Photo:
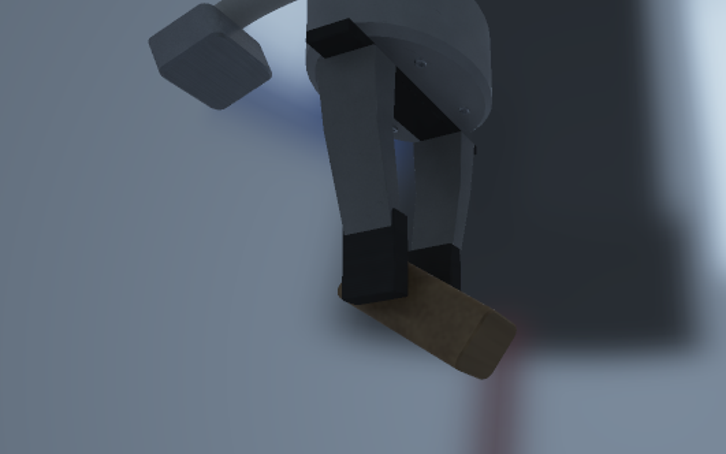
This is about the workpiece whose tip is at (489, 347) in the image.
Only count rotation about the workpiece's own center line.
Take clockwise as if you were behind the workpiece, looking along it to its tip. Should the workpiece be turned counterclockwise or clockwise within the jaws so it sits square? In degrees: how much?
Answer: 5 deg clockwise
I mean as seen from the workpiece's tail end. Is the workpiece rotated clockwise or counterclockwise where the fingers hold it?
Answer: counterclockwise
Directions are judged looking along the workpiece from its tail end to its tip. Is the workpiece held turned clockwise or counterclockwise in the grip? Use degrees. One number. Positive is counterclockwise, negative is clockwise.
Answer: 5
